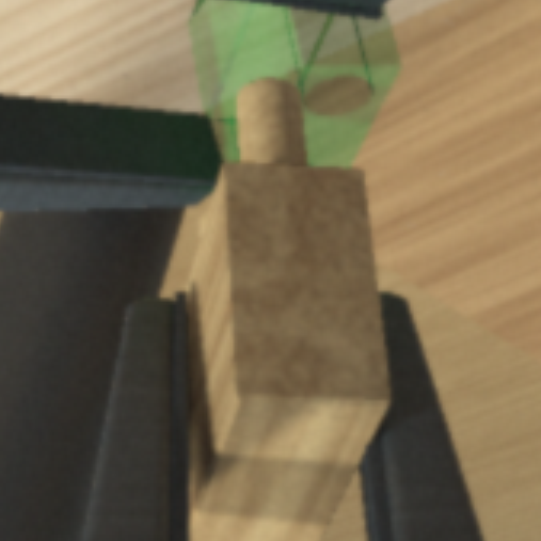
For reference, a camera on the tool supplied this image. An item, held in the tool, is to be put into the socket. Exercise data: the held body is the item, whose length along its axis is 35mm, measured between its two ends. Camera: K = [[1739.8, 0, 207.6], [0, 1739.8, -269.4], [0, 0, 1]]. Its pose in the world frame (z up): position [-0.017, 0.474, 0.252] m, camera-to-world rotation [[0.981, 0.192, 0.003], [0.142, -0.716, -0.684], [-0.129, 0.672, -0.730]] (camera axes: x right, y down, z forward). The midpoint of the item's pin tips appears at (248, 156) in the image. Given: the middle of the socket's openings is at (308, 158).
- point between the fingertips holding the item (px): (267, 323)
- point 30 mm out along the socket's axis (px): (369, 439)
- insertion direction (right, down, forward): [-0.15, -0.70, 0.70]

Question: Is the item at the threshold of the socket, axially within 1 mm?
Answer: yes
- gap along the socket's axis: 0.5 mm
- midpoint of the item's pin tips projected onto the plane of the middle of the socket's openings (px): (247, 152)

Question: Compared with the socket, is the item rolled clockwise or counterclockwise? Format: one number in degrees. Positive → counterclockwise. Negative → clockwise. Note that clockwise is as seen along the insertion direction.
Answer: 4

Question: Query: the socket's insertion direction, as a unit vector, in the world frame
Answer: [-0.28, 0.00, -0.96]

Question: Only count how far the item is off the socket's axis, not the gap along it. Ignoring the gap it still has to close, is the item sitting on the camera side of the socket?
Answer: Yes

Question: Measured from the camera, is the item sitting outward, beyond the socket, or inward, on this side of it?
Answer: Inward

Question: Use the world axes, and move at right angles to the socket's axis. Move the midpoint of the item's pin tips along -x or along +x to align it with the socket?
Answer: +x

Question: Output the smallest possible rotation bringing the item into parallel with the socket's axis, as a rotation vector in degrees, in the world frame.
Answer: [0, 6, 0]

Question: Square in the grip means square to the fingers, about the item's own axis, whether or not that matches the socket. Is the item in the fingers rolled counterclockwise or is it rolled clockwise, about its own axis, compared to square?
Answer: clockwise

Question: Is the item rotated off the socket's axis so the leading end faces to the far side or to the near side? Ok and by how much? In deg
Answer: far side, 2 degrees

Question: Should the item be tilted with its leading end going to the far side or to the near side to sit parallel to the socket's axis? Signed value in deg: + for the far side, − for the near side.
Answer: -2

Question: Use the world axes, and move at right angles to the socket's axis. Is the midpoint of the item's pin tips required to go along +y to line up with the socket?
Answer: no
